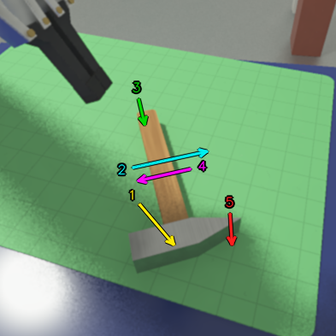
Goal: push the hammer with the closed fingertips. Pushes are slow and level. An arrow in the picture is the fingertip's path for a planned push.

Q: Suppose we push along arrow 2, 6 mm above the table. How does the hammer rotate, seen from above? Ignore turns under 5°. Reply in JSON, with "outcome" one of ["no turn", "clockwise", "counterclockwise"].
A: {"outcome": "clockwise"}

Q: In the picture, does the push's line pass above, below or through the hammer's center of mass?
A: Above it

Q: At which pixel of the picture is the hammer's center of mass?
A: (175, 232)

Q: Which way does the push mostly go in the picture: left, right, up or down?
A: right
